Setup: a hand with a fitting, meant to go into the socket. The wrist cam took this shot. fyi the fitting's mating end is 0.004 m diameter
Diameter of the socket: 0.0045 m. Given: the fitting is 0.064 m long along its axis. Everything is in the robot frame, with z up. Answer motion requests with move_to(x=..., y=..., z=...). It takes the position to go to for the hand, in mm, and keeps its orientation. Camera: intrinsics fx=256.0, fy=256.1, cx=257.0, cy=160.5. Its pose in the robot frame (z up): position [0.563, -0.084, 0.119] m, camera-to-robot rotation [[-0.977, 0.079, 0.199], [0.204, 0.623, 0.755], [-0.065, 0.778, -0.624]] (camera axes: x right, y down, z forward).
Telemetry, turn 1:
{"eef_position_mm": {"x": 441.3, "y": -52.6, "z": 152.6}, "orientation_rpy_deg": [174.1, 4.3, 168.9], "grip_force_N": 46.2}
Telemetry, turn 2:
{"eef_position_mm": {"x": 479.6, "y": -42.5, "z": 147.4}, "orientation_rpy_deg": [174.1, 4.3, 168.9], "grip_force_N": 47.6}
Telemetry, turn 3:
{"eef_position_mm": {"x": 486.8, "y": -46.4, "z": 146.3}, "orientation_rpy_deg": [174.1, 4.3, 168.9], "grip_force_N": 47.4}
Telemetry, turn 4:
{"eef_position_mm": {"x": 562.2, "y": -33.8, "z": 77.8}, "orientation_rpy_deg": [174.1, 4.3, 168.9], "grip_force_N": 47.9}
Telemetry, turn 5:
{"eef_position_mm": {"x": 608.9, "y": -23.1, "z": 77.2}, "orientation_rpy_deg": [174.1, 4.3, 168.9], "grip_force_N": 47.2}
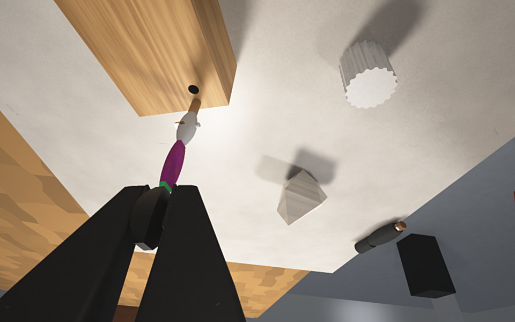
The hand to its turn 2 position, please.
move_to(x=479.6, y=-42.5, z=147.4)

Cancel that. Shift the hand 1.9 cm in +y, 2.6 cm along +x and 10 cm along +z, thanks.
move_to(x=634.9, y=-4.1, z=177.2)

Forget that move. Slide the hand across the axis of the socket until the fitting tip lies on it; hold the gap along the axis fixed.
move_to(x=607.9, y=-29.2, z=77.2)
